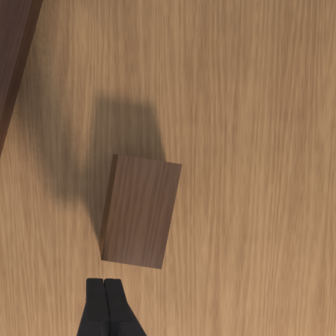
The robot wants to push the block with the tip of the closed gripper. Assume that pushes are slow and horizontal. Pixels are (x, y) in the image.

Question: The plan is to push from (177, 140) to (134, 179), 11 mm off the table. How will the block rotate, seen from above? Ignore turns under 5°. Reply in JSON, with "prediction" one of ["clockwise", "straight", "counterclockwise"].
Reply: {"prediction": "counterclockwise"}
